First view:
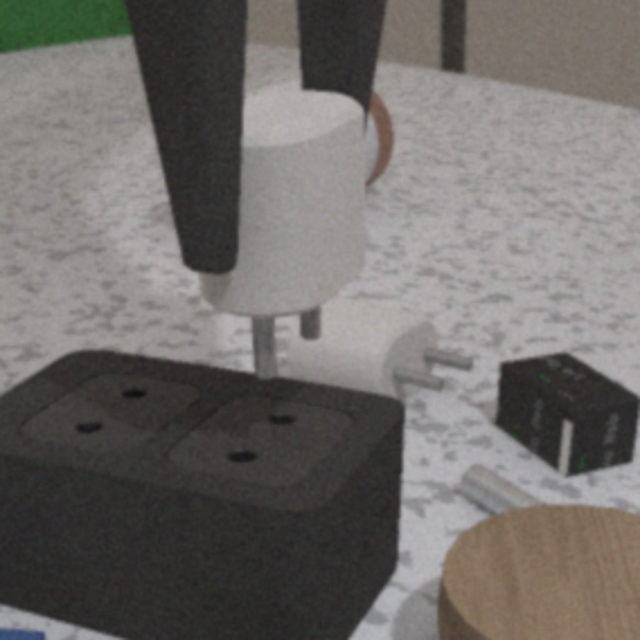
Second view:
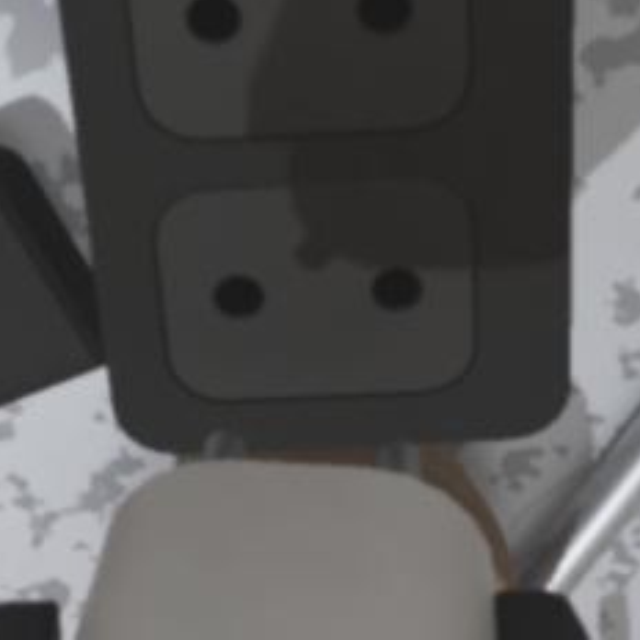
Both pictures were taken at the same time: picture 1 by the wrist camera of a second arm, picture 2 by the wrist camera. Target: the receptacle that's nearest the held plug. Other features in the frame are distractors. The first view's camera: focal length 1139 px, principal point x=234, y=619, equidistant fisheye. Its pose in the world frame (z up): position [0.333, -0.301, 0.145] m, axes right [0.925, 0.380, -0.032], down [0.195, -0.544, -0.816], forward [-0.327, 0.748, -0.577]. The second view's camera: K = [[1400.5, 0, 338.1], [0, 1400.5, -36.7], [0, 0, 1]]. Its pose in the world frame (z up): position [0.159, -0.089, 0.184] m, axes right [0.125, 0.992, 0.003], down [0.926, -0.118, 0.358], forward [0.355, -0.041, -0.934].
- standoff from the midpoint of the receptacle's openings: 19.4 mm
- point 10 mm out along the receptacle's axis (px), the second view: x=317, y=345
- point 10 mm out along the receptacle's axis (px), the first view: x=261, y=392
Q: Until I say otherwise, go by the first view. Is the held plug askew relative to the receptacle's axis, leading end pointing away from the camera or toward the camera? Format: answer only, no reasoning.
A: away
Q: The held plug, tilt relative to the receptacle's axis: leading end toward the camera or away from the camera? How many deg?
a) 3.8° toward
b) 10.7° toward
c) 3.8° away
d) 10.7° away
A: c
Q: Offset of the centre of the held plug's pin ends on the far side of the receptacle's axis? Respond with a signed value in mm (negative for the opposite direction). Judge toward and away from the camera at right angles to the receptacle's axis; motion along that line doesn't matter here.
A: -3.4
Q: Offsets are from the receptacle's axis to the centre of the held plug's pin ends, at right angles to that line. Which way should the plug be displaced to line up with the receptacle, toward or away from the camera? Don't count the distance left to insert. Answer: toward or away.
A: away
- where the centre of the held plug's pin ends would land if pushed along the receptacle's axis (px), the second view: x=315, y=340
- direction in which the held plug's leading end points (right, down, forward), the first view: [0.07, 0.78, 0.63]
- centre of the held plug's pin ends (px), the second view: x=313, y=448
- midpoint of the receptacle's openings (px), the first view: x=262, y=436
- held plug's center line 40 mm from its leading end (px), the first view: x=279, y=161
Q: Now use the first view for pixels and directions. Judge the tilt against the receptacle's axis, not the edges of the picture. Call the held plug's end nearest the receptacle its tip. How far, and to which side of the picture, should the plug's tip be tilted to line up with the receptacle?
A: 1.9° to the left
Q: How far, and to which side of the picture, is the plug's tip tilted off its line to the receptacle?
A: 1.9° to the right
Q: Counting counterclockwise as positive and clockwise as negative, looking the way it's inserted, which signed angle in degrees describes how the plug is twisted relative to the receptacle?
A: -3.5°
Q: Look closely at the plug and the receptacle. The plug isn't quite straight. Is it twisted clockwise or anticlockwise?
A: clockwise
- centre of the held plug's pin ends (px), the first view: x=289, y=355
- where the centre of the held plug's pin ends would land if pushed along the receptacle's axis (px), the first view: x=290, y=443
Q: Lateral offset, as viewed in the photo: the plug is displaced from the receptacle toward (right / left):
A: Right
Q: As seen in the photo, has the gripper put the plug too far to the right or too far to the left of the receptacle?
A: It has put it too far to the right.
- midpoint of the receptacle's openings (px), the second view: x=317, y=294
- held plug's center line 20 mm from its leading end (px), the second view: x=294, y=591
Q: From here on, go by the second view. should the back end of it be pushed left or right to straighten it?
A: right
